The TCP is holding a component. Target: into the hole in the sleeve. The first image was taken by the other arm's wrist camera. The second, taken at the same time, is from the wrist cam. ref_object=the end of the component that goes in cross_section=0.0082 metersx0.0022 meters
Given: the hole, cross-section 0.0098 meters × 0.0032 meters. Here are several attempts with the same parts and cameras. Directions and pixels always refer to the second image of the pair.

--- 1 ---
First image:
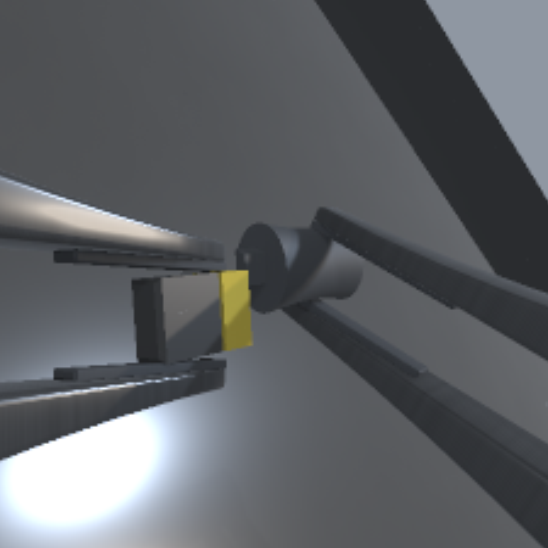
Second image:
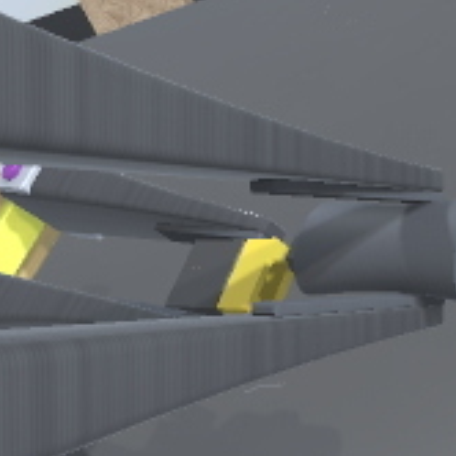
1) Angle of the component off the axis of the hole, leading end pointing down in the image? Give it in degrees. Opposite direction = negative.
-1

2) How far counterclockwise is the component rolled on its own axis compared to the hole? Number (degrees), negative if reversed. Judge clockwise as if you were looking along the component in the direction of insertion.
-1
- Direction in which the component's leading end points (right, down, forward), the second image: [-0.80, -0.02, 0.60]

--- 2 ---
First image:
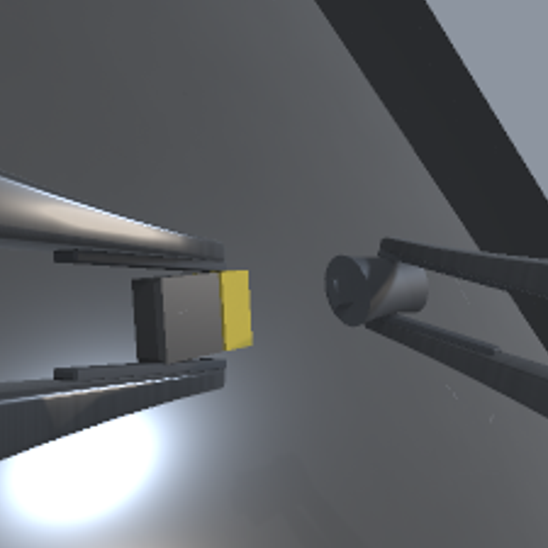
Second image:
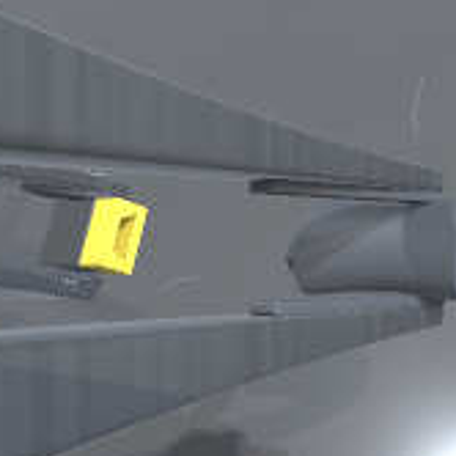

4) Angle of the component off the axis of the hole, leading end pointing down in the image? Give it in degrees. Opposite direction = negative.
0

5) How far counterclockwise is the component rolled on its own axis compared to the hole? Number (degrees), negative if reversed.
-15
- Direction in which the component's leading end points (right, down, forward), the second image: [-0.80, -0.02, 0.60]

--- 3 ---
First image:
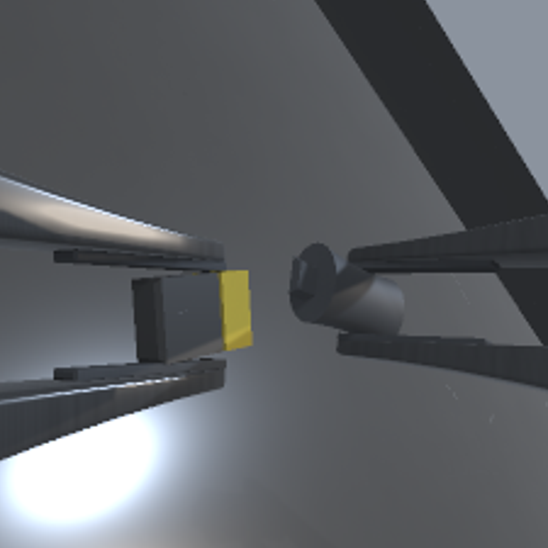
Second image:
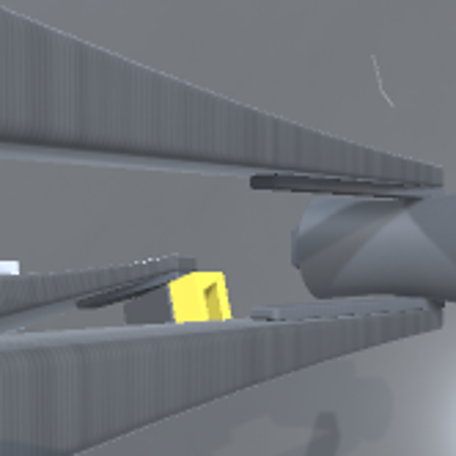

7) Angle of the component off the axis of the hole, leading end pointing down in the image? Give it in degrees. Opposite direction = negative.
-16

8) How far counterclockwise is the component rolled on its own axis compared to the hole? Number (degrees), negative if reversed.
1
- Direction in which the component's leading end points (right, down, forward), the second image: [-0.80, -0.02, 0.60]
